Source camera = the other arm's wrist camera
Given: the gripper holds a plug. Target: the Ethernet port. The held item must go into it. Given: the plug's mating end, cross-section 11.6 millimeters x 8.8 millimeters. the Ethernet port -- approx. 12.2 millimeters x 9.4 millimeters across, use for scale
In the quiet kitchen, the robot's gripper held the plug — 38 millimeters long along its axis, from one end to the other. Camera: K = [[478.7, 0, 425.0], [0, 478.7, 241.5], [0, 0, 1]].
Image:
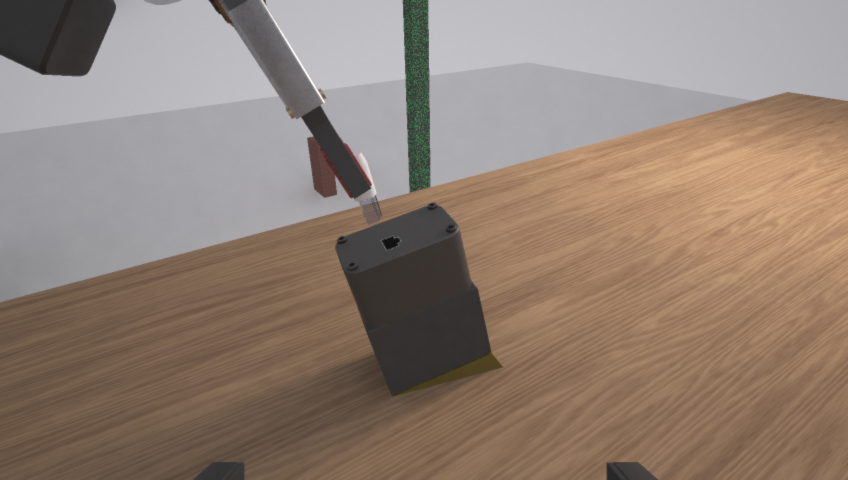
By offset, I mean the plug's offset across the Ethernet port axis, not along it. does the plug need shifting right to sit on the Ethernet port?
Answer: yes
